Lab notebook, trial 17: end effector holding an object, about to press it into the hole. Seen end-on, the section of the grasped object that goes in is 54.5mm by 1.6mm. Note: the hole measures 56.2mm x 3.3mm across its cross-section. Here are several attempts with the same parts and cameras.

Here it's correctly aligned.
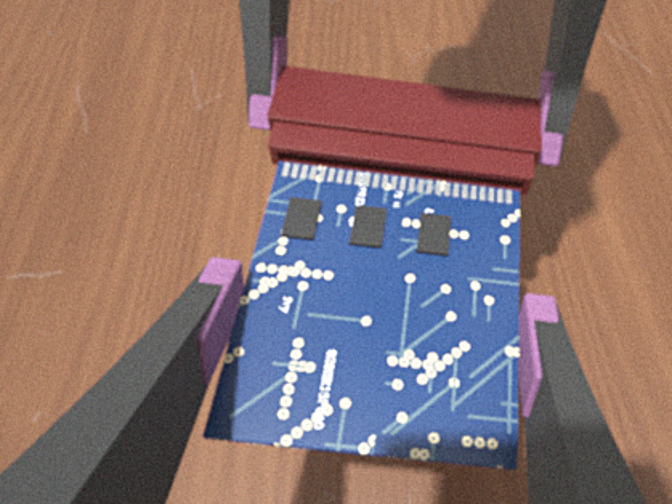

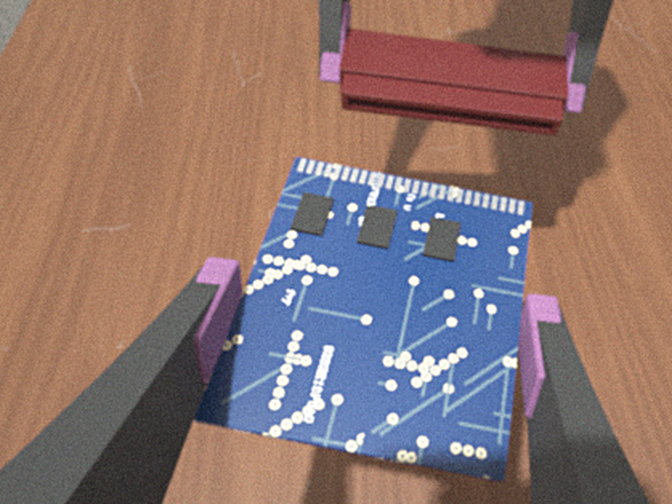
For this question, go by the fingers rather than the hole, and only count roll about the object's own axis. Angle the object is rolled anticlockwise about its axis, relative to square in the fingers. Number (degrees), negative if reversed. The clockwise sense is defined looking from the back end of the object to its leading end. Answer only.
0.0

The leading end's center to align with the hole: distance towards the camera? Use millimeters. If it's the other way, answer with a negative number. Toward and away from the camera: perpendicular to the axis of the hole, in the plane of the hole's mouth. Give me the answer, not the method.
-10.9
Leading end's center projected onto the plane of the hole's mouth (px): (425, 81)

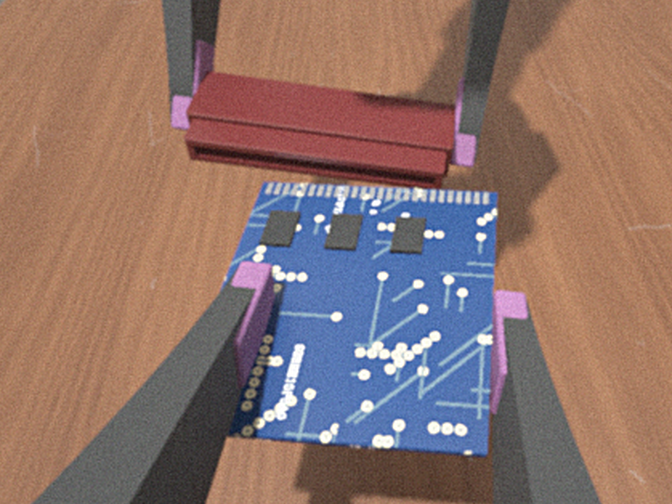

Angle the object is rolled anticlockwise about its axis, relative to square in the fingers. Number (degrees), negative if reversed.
7.5
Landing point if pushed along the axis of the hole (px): (381, 177)

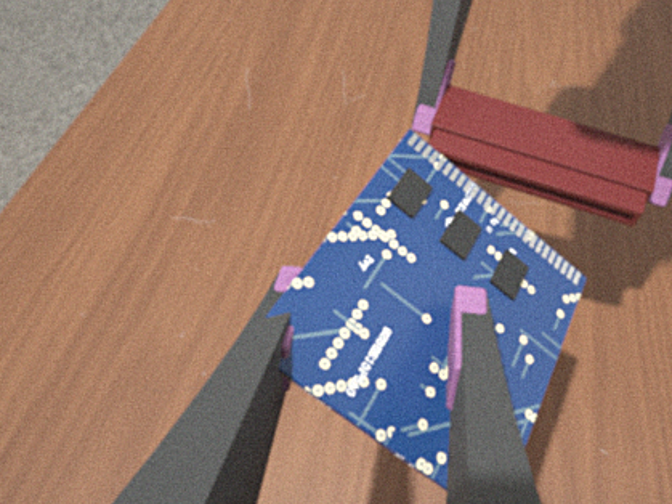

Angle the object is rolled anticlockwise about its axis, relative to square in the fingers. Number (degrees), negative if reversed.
-26.5

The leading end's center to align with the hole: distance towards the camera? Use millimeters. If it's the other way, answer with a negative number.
-15.7
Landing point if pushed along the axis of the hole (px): (520, 142)

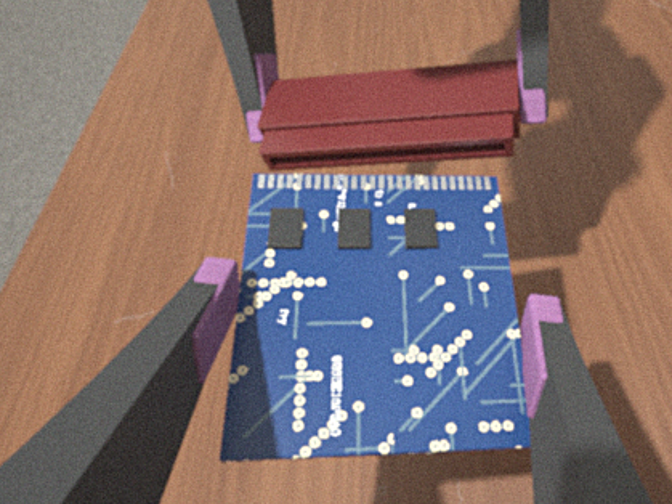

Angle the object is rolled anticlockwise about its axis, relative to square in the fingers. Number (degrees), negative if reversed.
-0.1

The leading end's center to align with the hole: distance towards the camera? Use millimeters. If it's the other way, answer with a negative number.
-0.4
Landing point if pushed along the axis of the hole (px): (381, 153)
